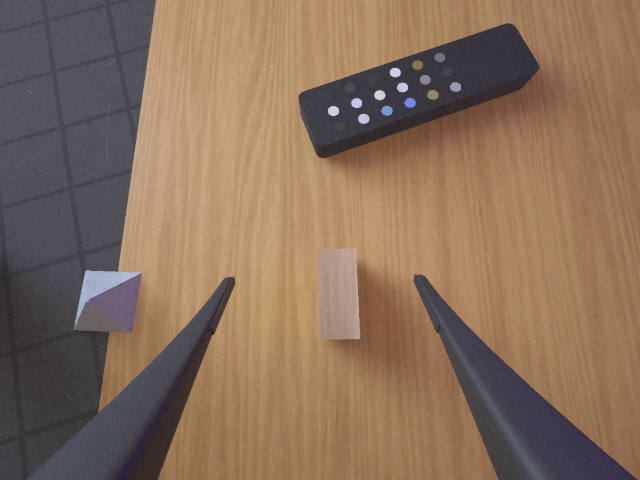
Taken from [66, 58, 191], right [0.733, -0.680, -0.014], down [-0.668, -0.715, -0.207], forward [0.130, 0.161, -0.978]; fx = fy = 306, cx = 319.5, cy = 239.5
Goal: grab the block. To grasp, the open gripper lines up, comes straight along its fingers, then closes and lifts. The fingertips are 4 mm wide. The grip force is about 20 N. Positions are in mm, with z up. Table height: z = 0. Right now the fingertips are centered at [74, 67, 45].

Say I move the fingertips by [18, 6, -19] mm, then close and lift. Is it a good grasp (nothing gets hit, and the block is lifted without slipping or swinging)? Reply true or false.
true
